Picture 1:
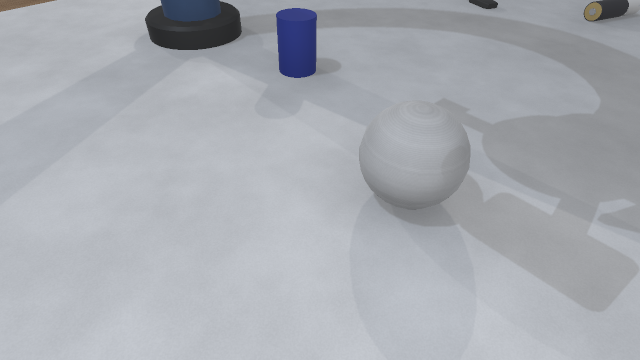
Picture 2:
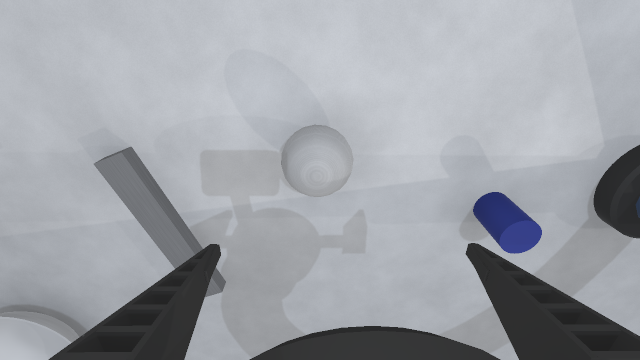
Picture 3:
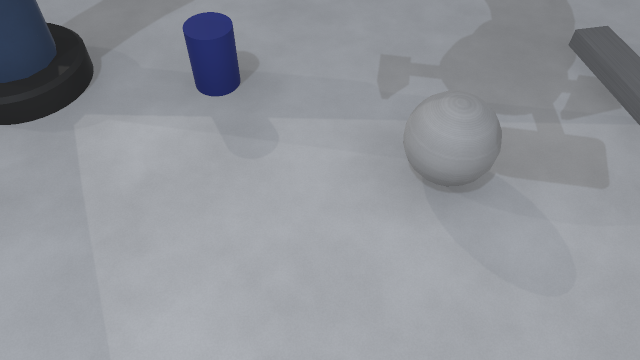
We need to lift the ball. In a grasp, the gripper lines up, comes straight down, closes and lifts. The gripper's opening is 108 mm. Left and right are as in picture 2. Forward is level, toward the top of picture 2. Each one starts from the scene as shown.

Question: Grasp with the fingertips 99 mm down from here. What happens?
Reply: It's held firmly, and lifts cleanly.

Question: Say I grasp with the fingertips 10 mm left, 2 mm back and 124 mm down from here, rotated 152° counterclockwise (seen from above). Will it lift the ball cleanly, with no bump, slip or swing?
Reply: Yes.

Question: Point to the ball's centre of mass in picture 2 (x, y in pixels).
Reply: [317, 161]

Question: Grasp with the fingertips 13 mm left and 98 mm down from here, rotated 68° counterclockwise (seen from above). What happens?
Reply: It's held firmly, and lifts cleanly.

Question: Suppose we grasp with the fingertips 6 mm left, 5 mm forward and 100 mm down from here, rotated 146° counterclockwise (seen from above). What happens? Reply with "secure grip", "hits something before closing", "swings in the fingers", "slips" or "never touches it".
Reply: secure grip
